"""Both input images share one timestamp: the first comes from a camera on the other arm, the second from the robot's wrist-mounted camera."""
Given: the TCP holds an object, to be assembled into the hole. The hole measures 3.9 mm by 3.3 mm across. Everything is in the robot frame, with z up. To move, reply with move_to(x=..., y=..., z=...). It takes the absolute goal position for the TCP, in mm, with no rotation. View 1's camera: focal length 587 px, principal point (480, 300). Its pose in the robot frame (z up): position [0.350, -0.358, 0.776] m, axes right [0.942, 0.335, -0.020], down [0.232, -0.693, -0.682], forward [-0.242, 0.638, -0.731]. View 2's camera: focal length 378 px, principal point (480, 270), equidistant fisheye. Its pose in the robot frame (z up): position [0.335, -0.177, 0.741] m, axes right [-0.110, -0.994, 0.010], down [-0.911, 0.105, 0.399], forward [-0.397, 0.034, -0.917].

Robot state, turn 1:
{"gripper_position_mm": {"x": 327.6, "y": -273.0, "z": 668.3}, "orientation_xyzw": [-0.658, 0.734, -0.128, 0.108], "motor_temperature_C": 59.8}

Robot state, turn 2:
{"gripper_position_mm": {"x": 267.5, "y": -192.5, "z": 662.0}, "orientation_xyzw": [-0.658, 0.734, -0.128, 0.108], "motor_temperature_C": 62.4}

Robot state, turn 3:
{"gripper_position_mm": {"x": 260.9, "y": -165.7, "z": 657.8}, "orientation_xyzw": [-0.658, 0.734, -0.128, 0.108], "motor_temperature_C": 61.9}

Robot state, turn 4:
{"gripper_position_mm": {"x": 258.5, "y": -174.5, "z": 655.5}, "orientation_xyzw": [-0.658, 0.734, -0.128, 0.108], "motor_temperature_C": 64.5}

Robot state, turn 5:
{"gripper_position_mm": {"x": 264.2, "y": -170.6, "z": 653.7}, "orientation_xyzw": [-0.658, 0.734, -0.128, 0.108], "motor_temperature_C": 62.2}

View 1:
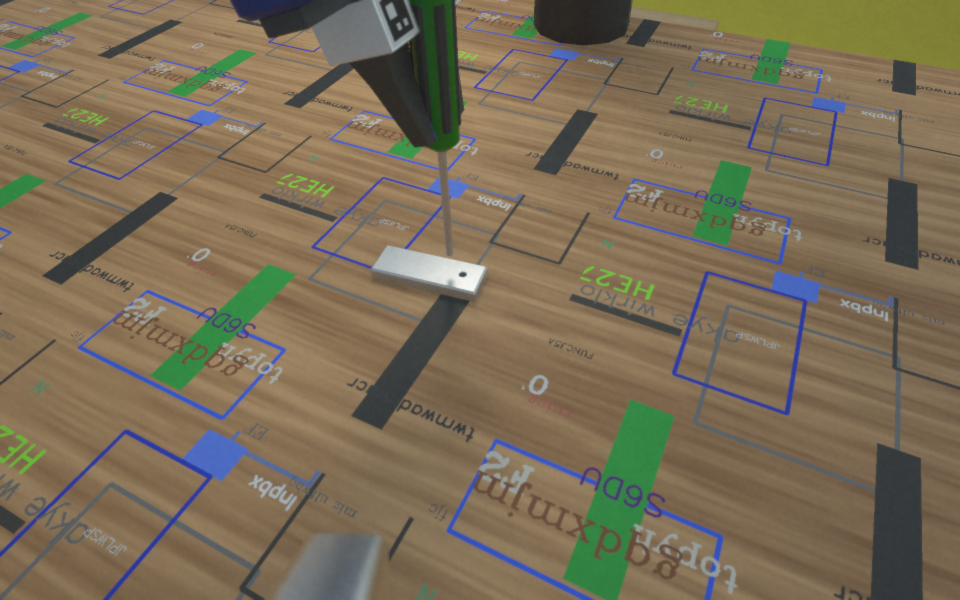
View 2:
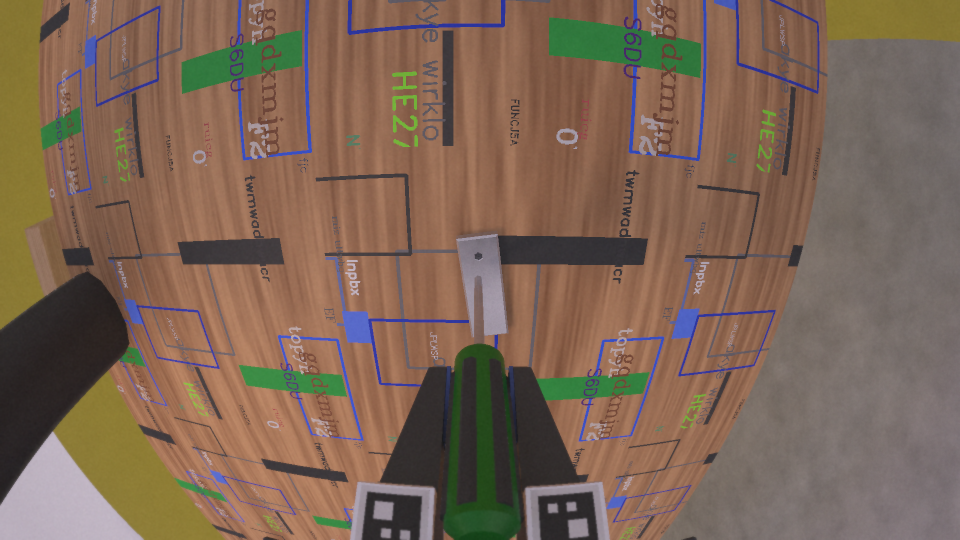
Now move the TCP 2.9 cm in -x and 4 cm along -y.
move_to(x=235.2, y=-210.6, z=653.7)

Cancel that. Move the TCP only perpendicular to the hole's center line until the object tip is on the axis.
move_to(x=270.6, y=-171.5, z=653.7)
